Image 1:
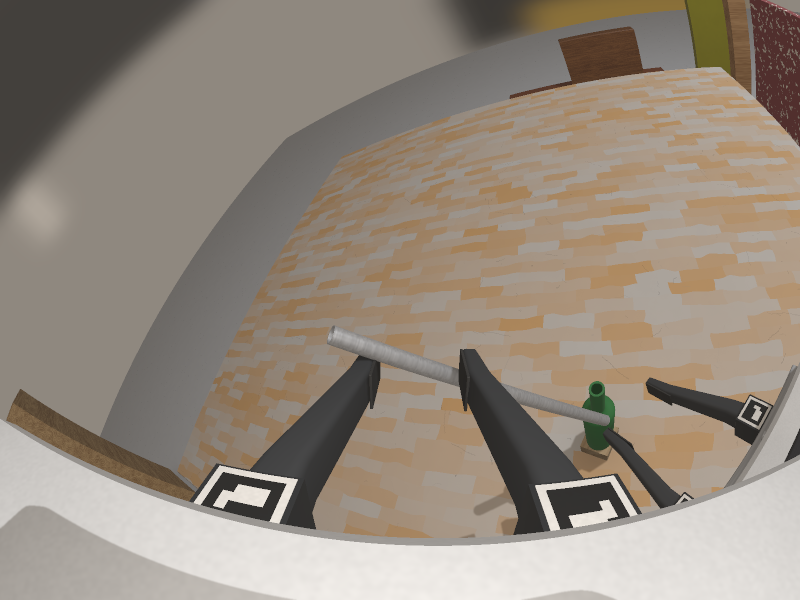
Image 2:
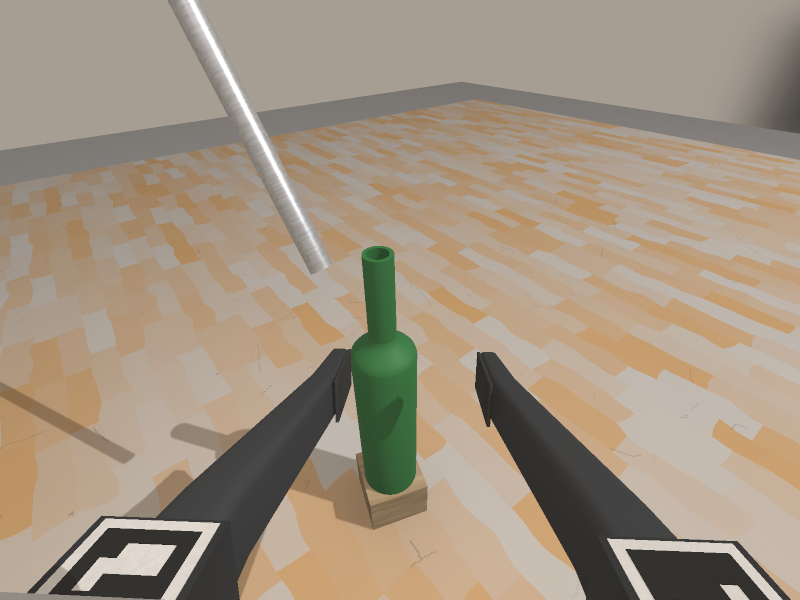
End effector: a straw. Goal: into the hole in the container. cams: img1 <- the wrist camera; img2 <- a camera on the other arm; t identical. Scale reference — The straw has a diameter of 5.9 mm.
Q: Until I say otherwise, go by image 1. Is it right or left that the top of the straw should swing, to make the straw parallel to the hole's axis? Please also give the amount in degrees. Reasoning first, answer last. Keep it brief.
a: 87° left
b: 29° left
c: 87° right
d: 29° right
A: Bottom at [605, 420]
50 mm back along its center line: [549, 405]
If it were straight, that would be at [604, 385]
The difference has a component of 56.9 px left
At about 2.31 px/mm, that's 56.9 / 2.31 = 24.6 mm
Its top leans asin(24.6 / 50) = 29° that way, so its bottom points right
Answer: d
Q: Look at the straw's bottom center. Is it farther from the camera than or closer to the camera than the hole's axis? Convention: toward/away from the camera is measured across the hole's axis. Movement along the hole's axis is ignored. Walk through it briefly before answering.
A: Image 1: bottom at [605, 420], hole at [596, 388]
Image 2: bottom at [321, 268], hole at [377, 253]
Let g be the gap along the axis, d the offset away from image 1's camera, and s the offset to the right in image 1
s ≈ 4.1 mm
In image 1 it looks -17.5 mm out along the axis: 0.37 g + 0.93 d - 0.02 s = -17.5
In image 2 it looks -3.0 mm out along the axis: 0.87 g + 0.31 d - 0.39 s = -3.0
Solving: g = 5.9 mm, d = -21.1 mm
Answer: Closer
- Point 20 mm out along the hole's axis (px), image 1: [595, 374]
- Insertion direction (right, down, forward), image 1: [0.48, 0.57, 0.67]
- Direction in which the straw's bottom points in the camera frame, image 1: [0.85, 0.35, 0.39]
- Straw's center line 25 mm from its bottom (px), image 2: [271, 171]
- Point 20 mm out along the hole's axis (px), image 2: [373, 186]
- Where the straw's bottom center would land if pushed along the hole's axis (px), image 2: [324, 288]
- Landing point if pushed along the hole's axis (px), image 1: [605, 423]
